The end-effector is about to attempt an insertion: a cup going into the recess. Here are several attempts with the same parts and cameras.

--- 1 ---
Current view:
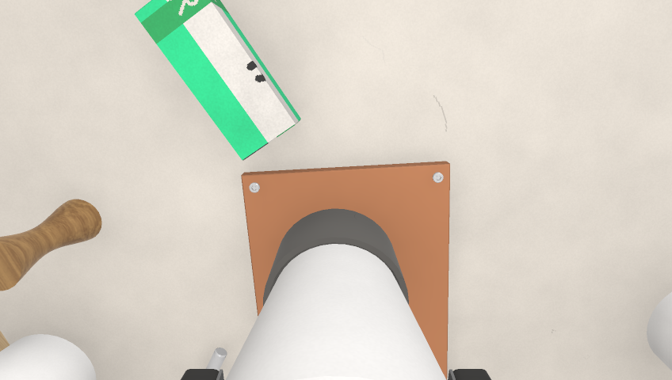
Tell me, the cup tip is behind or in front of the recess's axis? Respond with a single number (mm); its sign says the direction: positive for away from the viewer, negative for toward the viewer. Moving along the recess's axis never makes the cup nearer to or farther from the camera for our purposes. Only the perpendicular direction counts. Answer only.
-0.9

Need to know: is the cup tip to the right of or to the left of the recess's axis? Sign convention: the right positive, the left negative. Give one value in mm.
0.2

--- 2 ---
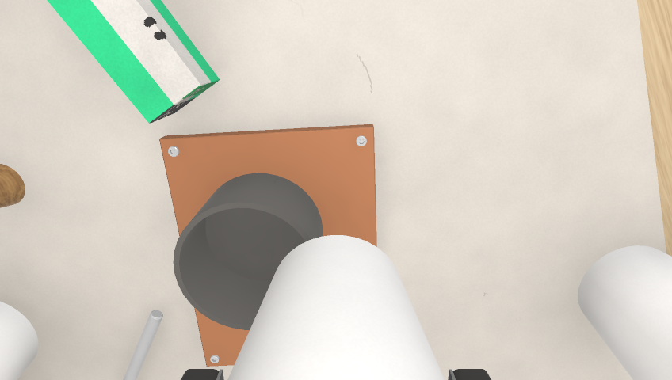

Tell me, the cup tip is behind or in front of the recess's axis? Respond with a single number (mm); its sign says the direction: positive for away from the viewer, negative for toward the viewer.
0.6

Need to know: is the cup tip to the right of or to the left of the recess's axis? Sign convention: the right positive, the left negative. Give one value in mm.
34.3
